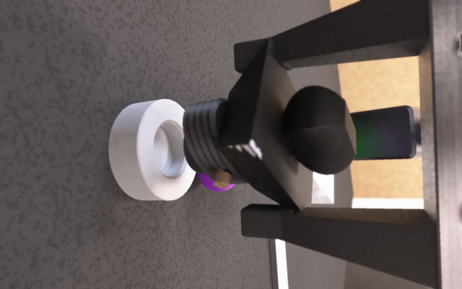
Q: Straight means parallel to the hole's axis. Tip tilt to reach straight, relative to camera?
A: 3.2° toward the camera.

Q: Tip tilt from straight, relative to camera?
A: 3.2° away from the camera.

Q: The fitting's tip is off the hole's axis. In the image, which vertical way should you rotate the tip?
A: Up

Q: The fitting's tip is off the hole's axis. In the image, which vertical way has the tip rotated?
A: Down

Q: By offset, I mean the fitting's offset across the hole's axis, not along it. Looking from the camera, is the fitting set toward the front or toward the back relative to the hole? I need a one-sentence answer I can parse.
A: It is set toward the back.

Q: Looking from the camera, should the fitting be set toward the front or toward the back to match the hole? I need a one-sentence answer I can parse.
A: It should be set toward the front.

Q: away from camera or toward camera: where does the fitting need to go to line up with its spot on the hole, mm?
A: toward camera, 1.9 mm
